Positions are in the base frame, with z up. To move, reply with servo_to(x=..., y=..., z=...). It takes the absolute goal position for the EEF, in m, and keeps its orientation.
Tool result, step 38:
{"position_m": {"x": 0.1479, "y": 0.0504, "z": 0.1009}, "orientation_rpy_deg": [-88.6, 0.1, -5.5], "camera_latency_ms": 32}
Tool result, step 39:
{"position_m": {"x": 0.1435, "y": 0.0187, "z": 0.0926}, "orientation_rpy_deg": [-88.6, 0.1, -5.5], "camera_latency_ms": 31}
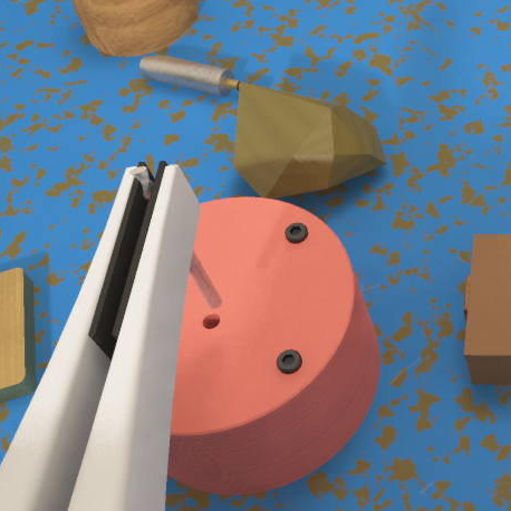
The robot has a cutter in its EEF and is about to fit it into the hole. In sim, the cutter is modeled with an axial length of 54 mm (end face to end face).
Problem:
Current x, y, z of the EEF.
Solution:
{"x": 0.1435, "y": 0.0187, "z": 0.0926}

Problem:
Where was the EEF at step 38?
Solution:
{"x": 0.1479, "y": 0.0504, "z": 0.1009}

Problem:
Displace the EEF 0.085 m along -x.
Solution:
servo_to(x=0.0585, y=0.0187, z=0.0926)
